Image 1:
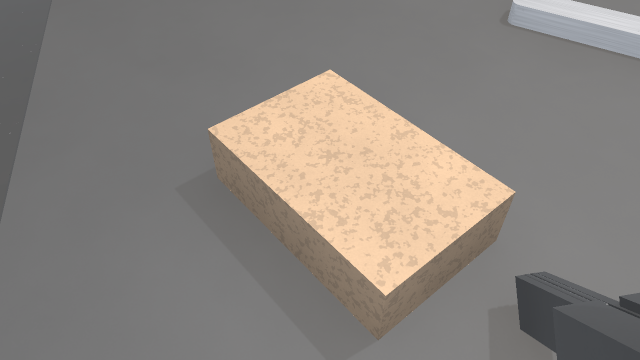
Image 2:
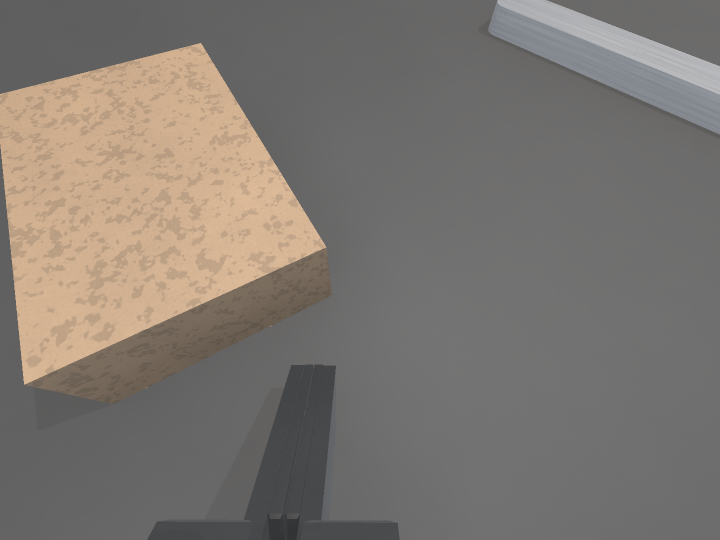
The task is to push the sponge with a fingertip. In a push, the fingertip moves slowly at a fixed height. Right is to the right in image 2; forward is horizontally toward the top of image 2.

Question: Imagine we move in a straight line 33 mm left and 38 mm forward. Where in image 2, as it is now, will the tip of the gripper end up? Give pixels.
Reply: (220, 270)

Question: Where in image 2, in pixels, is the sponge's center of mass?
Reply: (164, 195)

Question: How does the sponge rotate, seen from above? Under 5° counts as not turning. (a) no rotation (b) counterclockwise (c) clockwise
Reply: a
